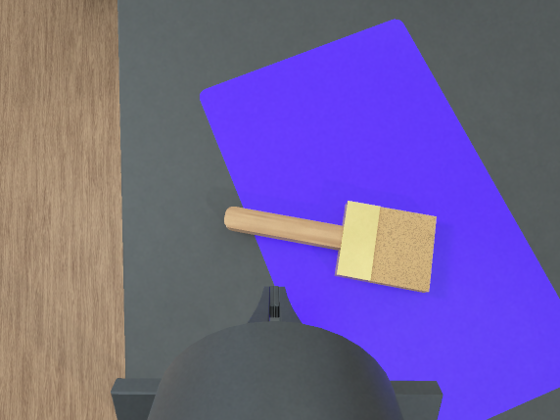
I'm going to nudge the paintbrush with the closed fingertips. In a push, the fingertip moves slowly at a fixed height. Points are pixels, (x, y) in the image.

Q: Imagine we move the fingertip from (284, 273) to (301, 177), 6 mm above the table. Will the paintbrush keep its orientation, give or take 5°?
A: No.
